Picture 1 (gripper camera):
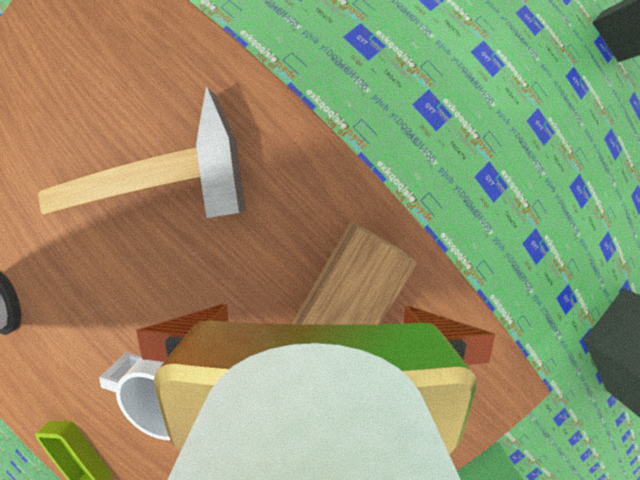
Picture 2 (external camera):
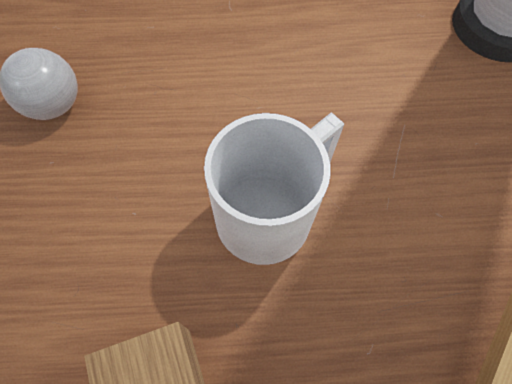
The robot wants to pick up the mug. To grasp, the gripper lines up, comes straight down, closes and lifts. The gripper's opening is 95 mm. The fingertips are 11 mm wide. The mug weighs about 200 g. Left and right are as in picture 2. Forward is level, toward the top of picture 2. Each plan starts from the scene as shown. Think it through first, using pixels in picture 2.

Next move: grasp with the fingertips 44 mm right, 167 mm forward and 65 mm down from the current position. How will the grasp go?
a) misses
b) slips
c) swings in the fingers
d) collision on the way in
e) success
Open fingertips: (277, 256) and (370, 151)
Their height above the table: 68 mm
Way in: clear.
The fingers overlap it by 20 mm from their tips.
They meet a corner or a slope.
That's too steep for friction to hold.
Answer: b

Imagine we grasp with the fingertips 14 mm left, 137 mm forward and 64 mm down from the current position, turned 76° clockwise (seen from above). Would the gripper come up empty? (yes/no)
Open fingertips: (164, 211) and (305, 284)
Their height above the table: 69 mm
Way in: clear.
Between the pads: nothing. They close 5 mm to the side of it.
Answer: yes
